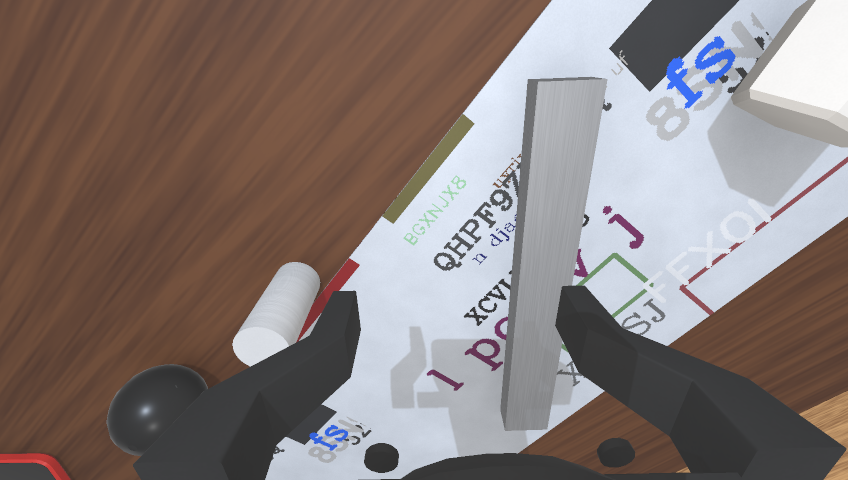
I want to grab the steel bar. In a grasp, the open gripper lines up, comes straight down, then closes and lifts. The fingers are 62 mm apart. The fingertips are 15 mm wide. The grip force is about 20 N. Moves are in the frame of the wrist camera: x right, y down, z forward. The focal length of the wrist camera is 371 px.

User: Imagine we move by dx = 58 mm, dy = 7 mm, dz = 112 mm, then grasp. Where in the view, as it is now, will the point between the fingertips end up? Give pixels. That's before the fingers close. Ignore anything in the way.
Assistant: (536, 286)

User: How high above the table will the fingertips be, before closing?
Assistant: 12 mm

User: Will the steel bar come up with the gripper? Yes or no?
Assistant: Yes

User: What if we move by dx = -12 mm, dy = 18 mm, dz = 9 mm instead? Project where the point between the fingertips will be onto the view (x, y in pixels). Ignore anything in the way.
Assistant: (420, 357)

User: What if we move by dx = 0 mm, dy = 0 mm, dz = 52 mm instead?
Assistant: (447, 288)
